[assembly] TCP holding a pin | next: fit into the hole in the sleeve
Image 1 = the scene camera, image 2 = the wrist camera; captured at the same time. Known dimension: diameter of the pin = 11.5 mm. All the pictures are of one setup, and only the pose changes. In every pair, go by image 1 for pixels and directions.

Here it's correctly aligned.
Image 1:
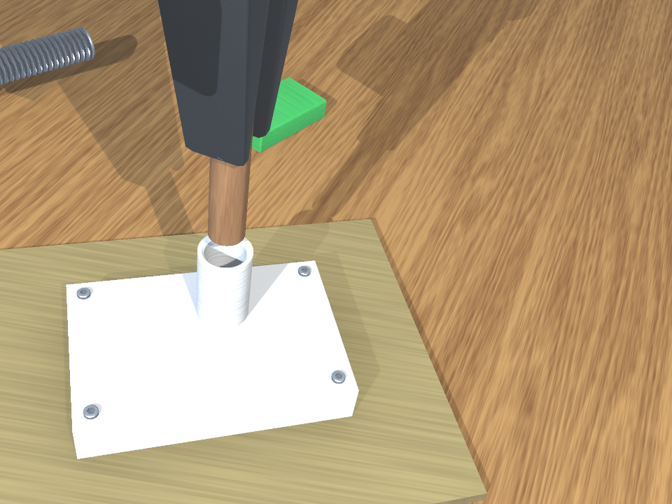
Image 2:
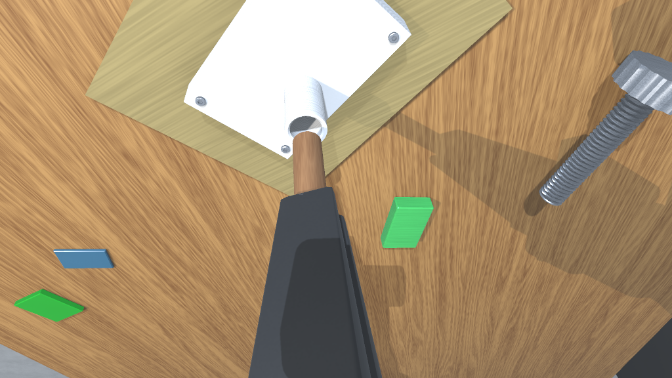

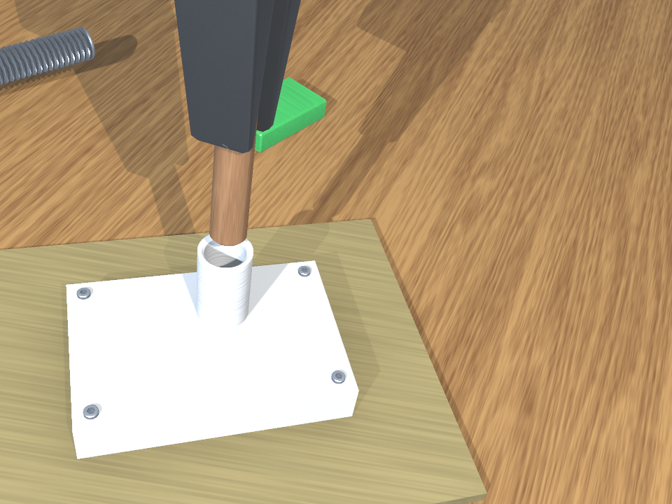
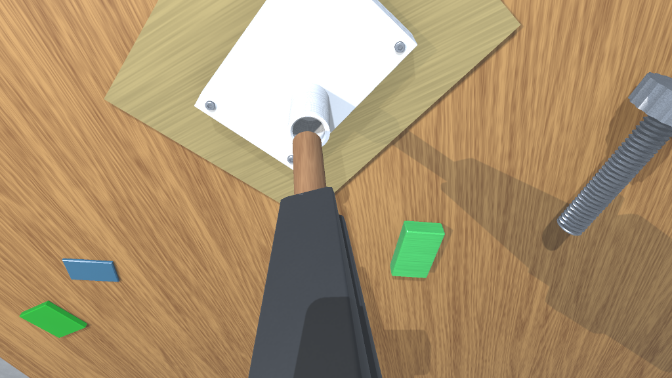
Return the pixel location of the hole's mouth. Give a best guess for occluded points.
(225, 250)
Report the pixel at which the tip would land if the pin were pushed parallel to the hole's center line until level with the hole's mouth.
(227, 251)
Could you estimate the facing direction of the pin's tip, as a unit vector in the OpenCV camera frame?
[-0.14, 0.80, 0.59]

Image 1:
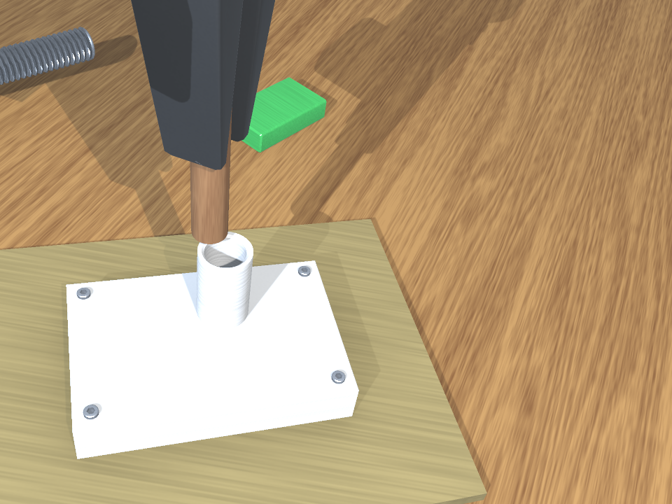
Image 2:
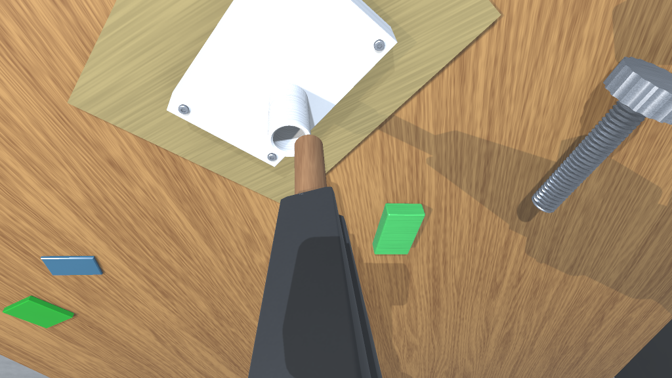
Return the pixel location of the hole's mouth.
(225, 250)
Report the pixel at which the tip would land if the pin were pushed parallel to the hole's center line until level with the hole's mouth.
(209, 237)
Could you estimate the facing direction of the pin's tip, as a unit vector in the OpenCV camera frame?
[-0.12, 0.67, 0.73]
